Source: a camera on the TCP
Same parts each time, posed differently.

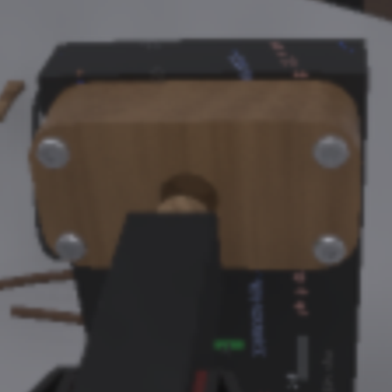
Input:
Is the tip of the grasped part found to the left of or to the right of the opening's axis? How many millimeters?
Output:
0.0 mm
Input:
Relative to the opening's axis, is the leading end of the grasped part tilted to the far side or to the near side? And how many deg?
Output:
0 degrees
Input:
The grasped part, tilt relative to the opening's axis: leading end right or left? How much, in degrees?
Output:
0 degrees
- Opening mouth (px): (188, 200)

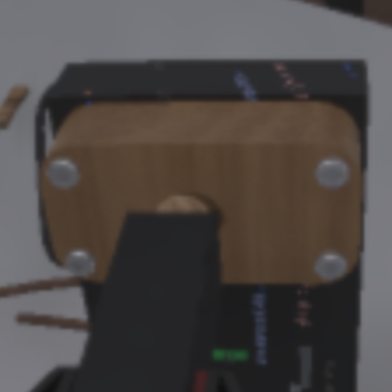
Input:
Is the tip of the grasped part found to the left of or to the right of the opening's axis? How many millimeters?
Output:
Left, 2.0 mm
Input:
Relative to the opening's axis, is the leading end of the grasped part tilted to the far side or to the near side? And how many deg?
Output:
0 degrees
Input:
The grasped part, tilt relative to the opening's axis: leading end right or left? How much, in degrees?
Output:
0 degrees
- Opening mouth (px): (194, 219)

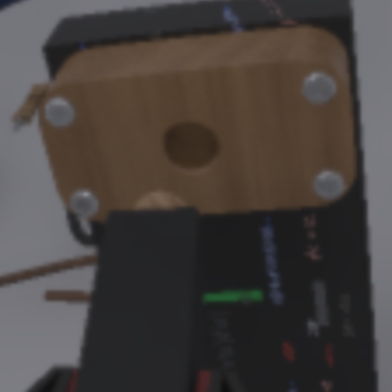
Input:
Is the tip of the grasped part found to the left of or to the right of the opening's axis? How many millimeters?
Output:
Left, 2.0 mm
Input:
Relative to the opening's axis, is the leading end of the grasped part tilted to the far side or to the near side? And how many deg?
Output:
0 degrees
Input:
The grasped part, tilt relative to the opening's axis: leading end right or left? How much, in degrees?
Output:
Left, 5 degrees
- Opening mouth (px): (190, 148)

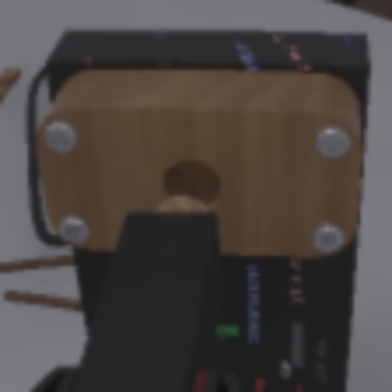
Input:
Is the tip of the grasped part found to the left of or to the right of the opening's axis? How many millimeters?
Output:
Left, 0.1 mm
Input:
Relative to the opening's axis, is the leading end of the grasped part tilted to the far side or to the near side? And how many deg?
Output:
0 degrees
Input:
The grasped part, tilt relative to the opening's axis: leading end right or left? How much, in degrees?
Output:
0 degrees
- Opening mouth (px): (191, 186)

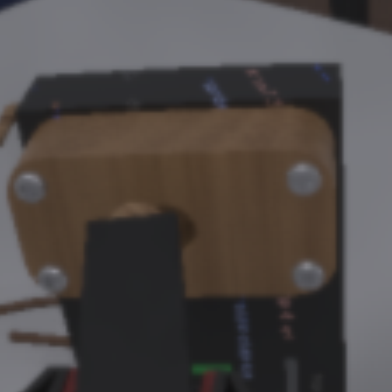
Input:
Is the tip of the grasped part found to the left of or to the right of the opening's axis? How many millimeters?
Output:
Left, 5.4 mm
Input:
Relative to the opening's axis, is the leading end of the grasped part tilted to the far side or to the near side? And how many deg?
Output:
Far side, 4 degrees
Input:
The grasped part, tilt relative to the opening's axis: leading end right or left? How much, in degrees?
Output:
Left, 10 degrees
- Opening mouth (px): (165, 231)

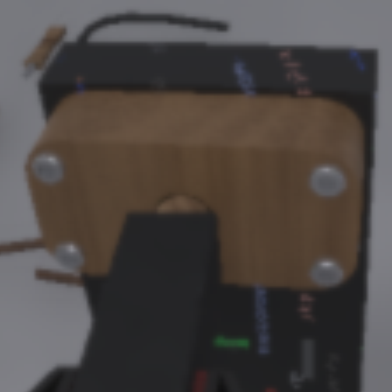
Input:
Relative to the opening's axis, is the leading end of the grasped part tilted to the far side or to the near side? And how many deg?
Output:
Far side, 6 degrees
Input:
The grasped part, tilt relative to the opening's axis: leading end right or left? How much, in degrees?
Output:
Left, 3 degrees
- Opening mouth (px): (184, 219)
